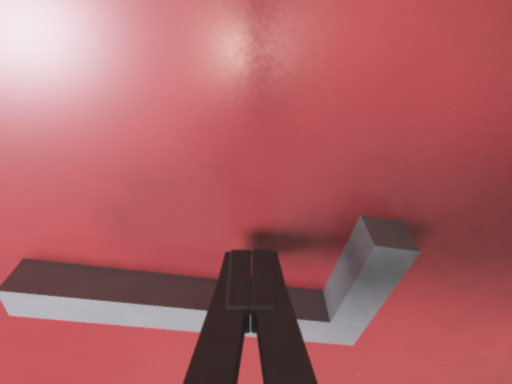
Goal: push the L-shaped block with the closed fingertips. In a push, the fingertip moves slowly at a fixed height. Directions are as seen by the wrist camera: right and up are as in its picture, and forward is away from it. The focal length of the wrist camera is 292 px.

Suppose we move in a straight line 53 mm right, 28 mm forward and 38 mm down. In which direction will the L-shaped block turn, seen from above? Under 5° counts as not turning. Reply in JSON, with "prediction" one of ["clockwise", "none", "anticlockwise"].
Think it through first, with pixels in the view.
The push goes from (251, 262) to (357, 325).
In the view, it goes mostly right.
The center of mass is at (233, 297).
The push's line passes above the center of mass.
Pushing right, above the center of mass, turns it clockwise.
Answer: {"prediction": "clockwise"}
